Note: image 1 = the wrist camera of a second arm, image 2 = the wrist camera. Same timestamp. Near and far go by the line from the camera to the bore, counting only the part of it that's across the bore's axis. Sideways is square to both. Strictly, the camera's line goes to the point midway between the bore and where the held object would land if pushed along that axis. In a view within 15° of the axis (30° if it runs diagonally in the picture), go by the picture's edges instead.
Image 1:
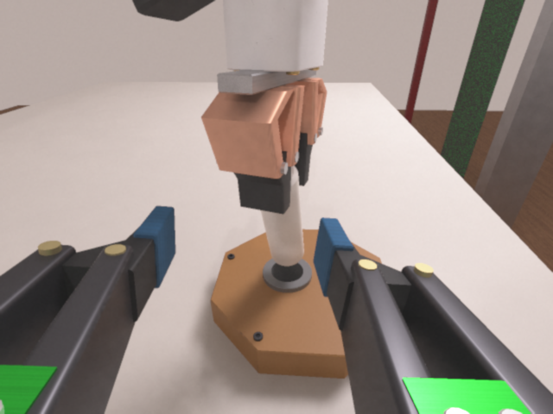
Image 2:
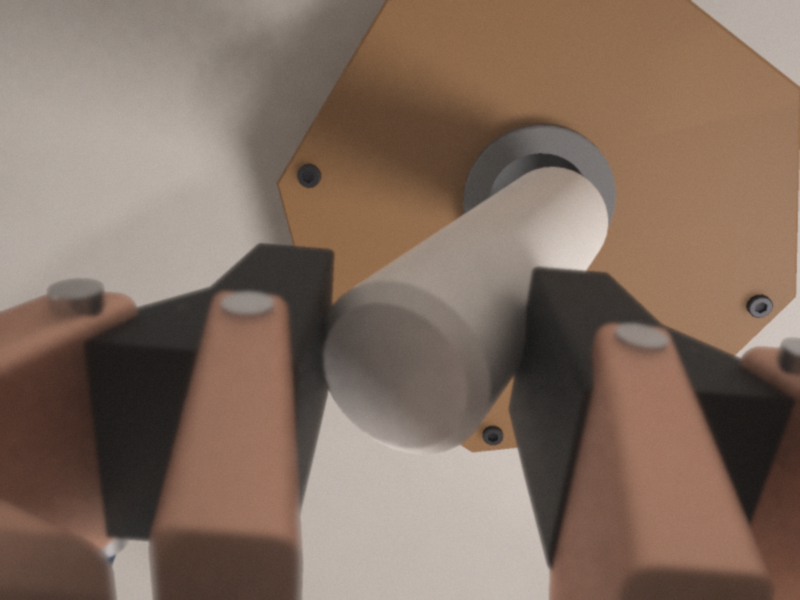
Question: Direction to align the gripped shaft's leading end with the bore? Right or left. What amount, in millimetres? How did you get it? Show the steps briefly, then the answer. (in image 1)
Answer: Tip at (287, 252), bore at (287, 270)
Gap along the axis ≈ 14.3 mm
Pushed straight in, it lands at (287, 268)
Its miss has a component of 0.1 px right
Scale that way ≈ 1.43 px/mm
Offset = 0.1 / 1.43 = 0.1 mm
Answer: Left, 0.1 mm
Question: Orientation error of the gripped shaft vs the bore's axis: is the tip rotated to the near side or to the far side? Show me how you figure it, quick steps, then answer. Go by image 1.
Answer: If it were straight, the gripped shaft would be seen about 51° from end-on
It's seen about 31° from end-on
Its rear end leans 51 - 31 = 20° to the near side, so its tip points to the far side
Answer: Far side
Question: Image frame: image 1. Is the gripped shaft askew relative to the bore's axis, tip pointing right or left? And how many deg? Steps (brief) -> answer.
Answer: Tip at (287, 252)
30 mm back along its center line: (283, 227)
If it were straight, that would be at (288, 215)
The difference has a component of 4.4 px left
At about 1.63 px/mm, that's 4.4 / 1.63 = 2.7 mm
Its rear end leans asin(2.7 / 30) = 5° that way, so its tip points right
Answer: Right, 5°
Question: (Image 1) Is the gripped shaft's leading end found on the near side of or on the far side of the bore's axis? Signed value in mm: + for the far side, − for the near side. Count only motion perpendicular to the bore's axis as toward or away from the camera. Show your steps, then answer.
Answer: Image 1: tip at (287, 252), bore at (287, 270)
Image 2: tip at (554, 219), bore at (538, 202)
Let g be the gap along the axis, d the offset away from image 1's camera, and s the offset to the right in image 1
s ≈ 0.1 mm
In image 1 it looks 11.8 mm out along the axis: 0.74 g + 0.68 d = 11.8
In image 2 it looks 1.9 mm across the axis (right is positive): 0.98 d - 0.18 s = 1.9
Solving: g = 14.1 mm, d = 2.0 mm
Answer: 2.0
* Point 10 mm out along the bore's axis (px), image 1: (287, 259)
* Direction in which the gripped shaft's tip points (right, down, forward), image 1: [0.12, 0.62, 0.78]
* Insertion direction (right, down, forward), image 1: [0.01, 0.85, 0.53]
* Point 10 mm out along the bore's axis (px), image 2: (542, 215)
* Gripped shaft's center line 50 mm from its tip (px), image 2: (470, 301)
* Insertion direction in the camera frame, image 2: [0.10, -0.39, 0.91]
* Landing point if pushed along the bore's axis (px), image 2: (547, 201)
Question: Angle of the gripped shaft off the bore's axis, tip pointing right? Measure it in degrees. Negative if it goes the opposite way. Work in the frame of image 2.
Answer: 18
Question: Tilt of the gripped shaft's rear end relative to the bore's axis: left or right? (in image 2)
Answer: Left
